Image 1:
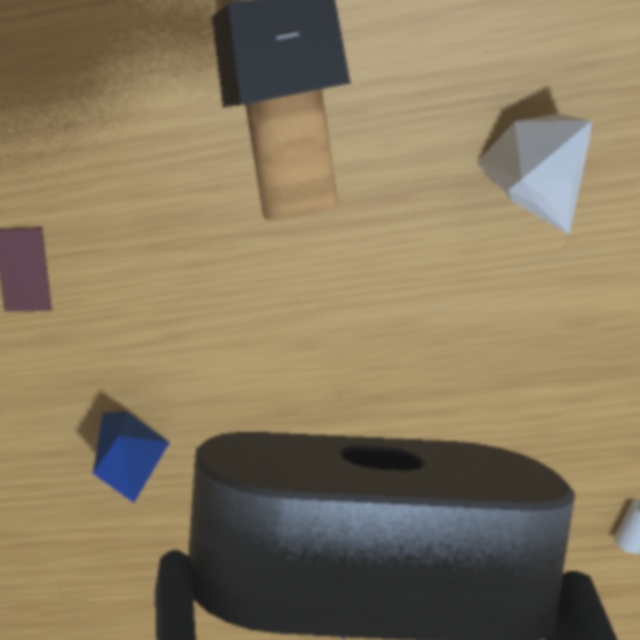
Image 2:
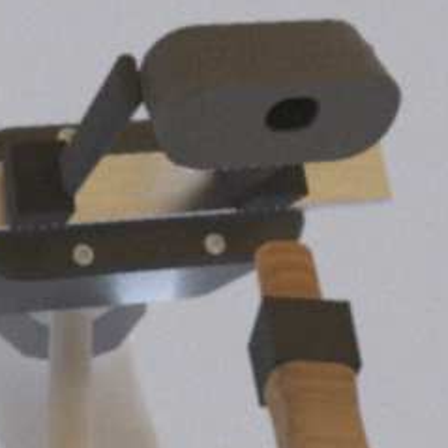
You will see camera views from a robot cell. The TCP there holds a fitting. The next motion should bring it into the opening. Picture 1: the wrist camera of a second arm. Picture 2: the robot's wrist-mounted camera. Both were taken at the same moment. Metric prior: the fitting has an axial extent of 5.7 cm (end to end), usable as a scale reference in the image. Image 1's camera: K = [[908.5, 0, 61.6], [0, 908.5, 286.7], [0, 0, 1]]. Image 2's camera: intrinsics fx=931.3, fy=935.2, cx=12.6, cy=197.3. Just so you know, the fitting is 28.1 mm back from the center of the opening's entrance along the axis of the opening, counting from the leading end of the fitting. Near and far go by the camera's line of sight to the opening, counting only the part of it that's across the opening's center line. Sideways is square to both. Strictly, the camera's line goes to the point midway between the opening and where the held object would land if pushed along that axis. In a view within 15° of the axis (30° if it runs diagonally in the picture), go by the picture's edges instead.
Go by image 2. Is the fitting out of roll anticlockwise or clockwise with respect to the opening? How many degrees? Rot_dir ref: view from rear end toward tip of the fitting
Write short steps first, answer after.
Across its tip, its midline runs from (256, 253) to (309, 256)
Matched to the opening, that would run from (256, 252) to (309, 257)
So it's rolled about 2° anticlockwise
So: anticlockwise, 2 degrees
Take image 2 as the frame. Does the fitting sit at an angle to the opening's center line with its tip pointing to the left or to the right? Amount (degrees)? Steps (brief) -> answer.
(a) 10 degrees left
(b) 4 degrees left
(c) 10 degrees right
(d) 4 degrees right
Tip at (283, 255)
30 mm back along its center line: (319, 439)
If it were straight, that would be at (375, 440)
The difference has a component of 46.8 px to the left
At about 8.6 px/mm, that's 46.8 / 8.6 = 5.4 mm
Its rear end leans asin(5.4 / 30) = 10° that way, so its tip points to the right
So: c
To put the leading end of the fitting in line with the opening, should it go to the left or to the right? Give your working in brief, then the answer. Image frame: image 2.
Tip at (283, 255), opening at (292, 115)
Gap along the axis ≈ 28.1 mm
Pushed straight in, it lands at (219, 128)
Its miss has a component of 69.9 px to the left
Scale that way ≈ 6.34 px/mm
Offset = 69.9 / 6.34 = 11.0 mm
So: right
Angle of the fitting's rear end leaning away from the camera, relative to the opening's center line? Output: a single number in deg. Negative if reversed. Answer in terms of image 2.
-8
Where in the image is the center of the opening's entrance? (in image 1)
(381, 457)
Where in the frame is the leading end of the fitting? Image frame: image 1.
(300, 213)
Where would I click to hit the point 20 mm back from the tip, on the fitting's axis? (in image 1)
(272, 25)
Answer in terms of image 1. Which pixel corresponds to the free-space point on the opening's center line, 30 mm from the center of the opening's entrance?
(410, 198)
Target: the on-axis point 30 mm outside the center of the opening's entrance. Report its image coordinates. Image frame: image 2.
(371, 249)
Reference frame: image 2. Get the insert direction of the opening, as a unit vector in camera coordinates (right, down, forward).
[-0.16, -0.69, 0.70]
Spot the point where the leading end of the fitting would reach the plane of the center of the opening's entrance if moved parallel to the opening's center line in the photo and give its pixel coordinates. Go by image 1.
(278, 458)
